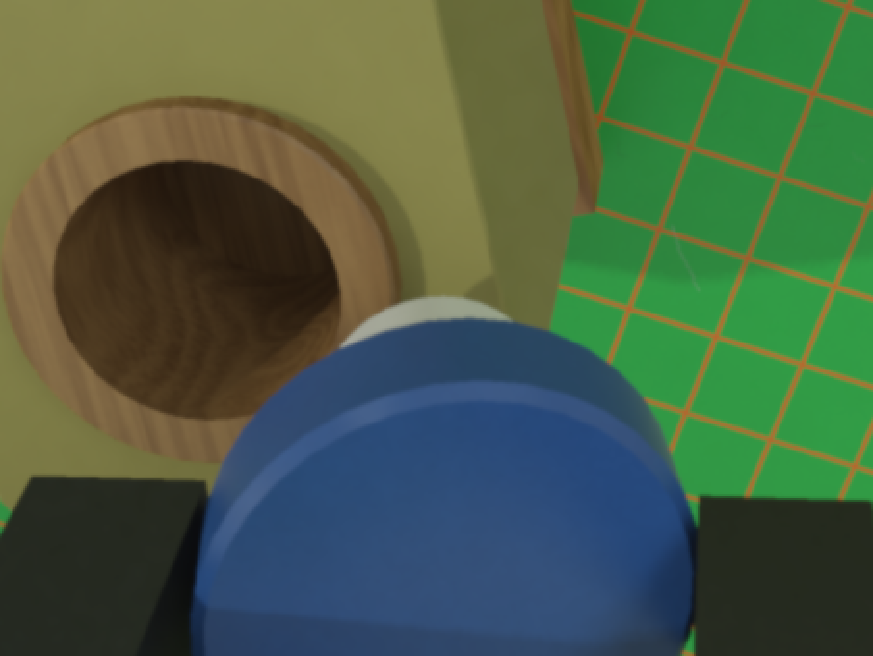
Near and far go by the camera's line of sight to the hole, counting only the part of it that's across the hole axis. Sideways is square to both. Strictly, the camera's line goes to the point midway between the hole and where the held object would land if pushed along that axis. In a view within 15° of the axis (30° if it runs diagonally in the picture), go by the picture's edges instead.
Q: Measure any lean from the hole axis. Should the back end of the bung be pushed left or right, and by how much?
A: Left, 12°
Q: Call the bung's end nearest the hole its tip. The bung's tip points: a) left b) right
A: a
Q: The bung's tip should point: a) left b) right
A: b
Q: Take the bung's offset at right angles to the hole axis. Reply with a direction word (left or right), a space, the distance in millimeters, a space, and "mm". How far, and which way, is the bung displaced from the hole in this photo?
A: right 24.2 mm
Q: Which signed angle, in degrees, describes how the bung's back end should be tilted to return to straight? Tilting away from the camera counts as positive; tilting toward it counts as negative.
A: +7°
